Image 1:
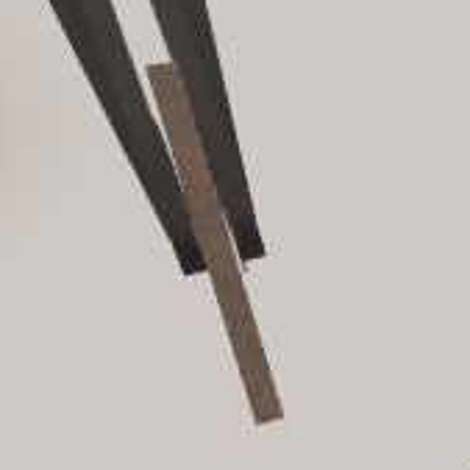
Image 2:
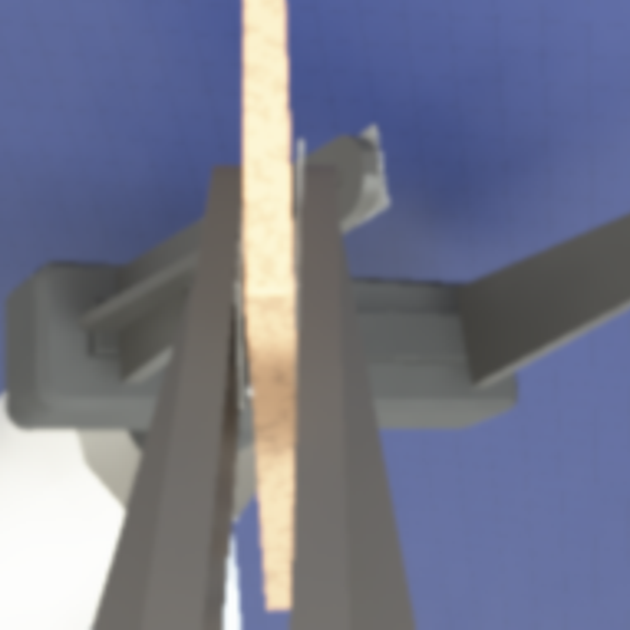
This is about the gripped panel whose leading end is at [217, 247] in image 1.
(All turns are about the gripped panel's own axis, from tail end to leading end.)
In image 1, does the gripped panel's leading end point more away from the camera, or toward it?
Toward
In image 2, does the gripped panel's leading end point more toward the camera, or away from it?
Away
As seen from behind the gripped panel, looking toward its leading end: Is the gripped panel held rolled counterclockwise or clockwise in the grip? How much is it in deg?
3 deg counterclockwise
